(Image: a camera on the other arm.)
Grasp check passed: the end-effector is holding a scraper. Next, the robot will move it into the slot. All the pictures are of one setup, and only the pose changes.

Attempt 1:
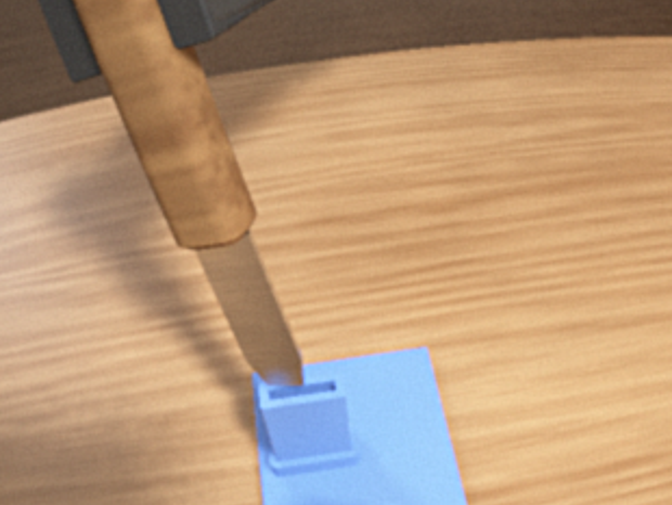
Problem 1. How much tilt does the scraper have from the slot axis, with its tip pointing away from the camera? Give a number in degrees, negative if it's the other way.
-19
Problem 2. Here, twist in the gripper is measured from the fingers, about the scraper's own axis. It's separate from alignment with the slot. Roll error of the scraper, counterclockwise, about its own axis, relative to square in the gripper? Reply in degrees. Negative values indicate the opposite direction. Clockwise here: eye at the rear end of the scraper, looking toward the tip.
0
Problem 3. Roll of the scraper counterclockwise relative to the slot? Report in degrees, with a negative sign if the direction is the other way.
-23
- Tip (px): (286,384)
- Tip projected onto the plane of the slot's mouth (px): (287,391)
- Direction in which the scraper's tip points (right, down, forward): [0.23, 0.76, 0.60]

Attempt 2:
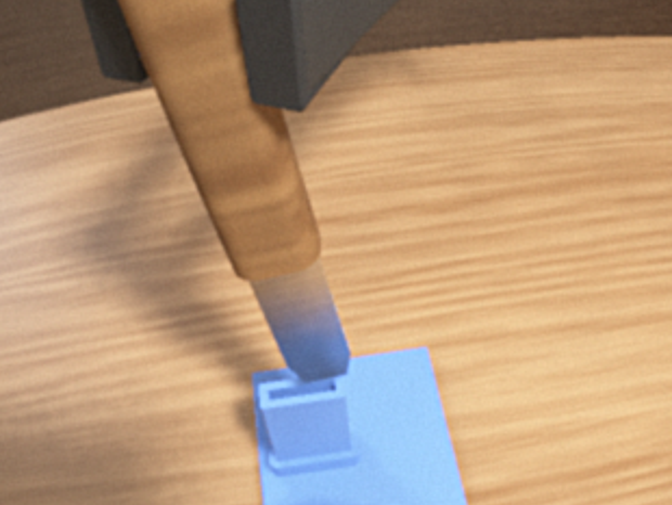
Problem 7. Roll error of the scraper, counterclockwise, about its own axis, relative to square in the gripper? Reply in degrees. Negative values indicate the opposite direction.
+29
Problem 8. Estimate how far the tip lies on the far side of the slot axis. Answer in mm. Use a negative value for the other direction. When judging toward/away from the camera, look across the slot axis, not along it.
-1.8
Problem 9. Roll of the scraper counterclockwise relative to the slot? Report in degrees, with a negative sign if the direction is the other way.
-2
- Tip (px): (326,377)
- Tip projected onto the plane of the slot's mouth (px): (328,391)
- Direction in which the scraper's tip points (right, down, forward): [0.11, 0.57, 0.81]

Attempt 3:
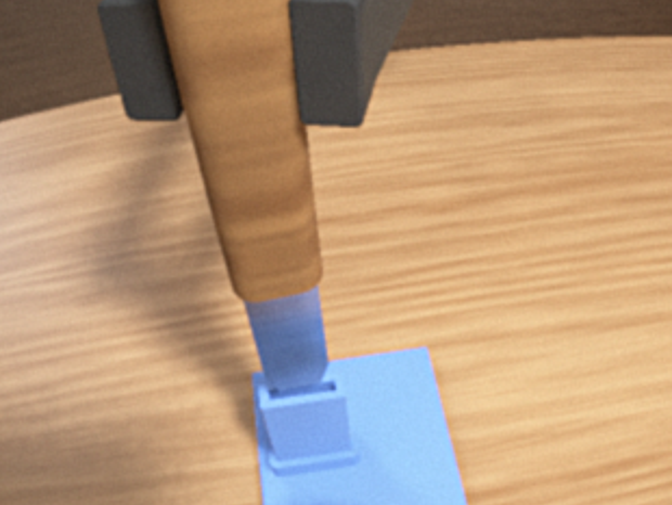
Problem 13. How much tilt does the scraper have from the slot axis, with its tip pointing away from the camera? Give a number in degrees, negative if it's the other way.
+5
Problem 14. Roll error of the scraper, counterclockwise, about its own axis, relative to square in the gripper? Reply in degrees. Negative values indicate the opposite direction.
+21
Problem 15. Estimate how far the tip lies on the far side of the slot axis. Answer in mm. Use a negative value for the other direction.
-2.2
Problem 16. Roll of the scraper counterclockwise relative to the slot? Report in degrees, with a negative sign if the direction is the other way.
+4
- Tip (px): (300,385)
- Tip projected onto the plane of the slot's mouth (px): (302,397)
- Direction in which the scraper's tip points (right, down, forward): [-0.04, 0.52, 0.85]

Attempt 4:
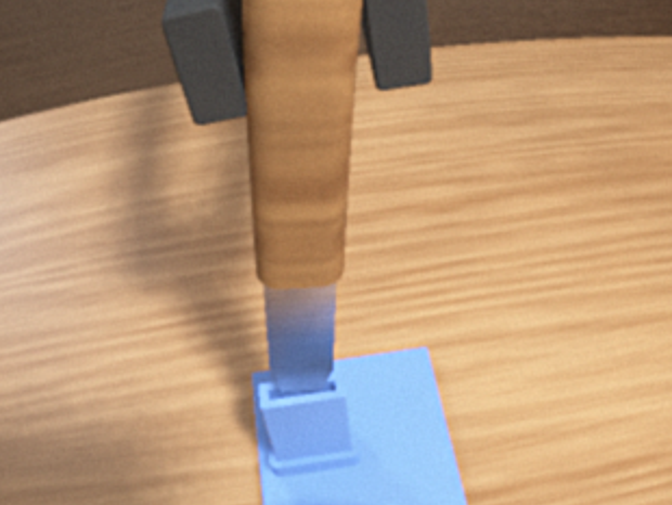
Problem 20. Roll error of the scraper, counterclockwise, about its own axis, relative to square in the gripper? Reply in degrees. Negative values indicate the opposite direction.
0
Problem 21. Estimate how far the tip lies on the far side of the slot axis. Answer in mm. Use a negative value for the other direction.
-0.2
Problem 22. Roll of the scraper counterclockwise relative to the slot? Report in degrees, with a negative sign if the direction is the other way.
-2
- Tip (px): (302,389)
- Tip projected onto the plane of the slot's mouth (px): (302,390)
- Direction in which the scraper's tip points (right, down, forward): [-0.12, 0.60, 0.79]

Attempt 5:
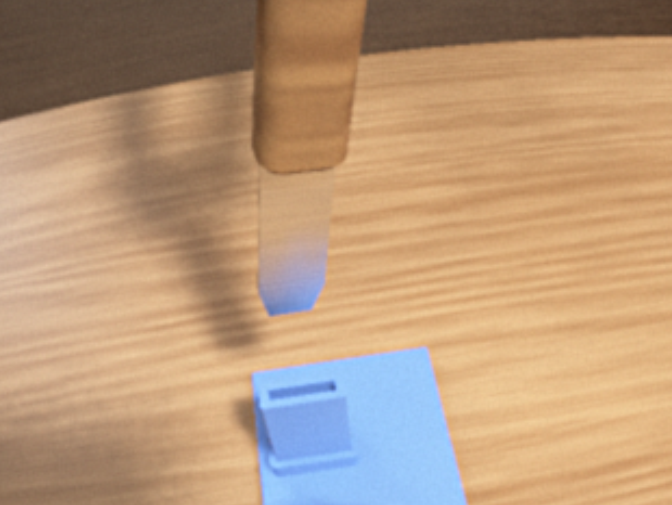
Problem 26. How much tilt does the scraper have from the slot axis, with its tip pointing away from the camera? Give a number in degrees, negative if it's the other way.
-3
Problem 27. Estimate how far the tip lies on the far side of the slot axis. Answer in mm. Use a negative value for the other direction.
+7.2
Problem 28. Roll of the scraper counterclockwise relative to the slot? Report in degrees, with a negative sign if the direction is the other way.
+9
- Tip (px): (290,312)
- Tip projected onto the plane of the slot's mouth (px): (300,366)
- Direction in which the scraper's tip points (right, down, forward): [-0.16, 0.65, 0.74]

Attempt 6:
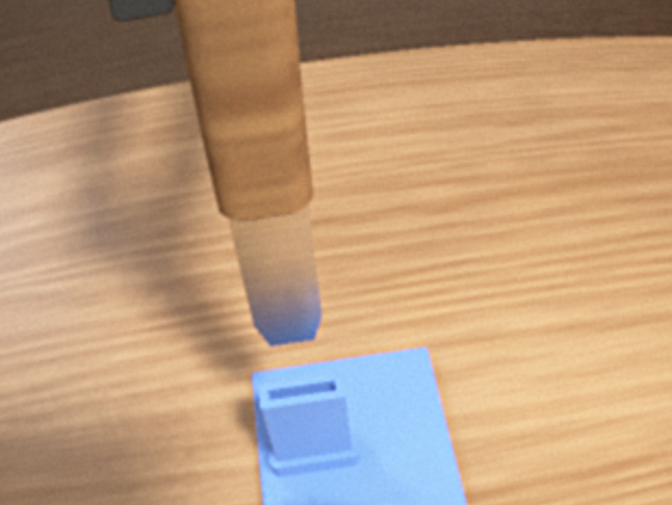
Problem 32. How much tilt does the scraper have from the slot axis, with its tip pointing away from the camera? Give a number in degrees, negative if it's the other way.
0
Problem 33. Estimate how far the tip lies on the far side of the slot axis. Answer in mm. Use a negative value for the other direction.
0.0
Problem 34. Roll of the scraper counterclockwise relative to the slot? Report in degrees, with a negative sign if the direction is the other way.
0
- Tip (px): (292,342)
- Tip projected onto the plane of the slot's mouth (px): (301,390)
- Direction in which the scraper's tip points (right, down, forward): [-0.02, 0.59, 0.80]

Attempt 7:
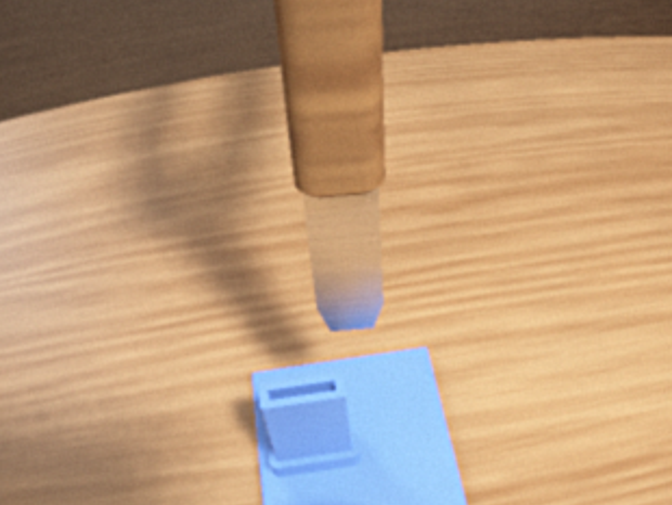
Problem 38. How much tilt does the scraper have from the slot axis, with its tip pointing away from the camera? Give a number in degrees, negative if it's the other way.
-4
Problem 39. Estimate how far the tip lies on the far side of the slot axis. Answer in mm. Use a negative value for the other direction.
+4.3
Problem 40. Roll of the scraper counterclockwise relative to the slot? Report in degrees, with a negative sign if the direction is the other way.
-4
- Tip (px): (352,328)
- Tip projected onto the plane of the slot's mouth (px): (355,367)
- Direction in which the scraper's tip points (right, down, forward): [-0.02, 0.65, 0.76]

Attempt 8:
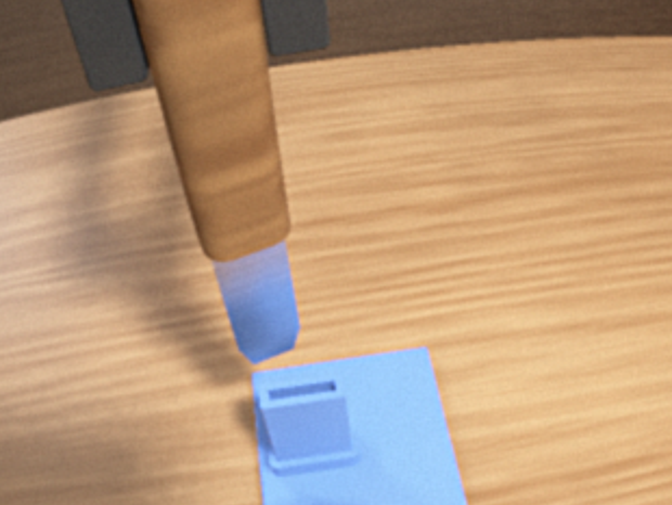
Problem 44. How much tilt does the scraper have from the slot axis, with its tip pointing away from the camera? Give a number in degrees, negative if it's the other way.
+4
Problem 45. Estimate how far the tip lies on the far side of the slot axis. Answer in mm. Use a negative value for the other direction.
+3.8
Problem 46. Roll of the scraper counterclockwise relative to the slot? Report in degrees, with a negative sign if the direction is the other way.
+15
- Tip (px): (273,356)
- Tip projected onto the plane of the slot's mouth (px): (279,382)
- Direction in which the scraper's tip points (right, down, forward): [-0.04, 0.54, 0.84]
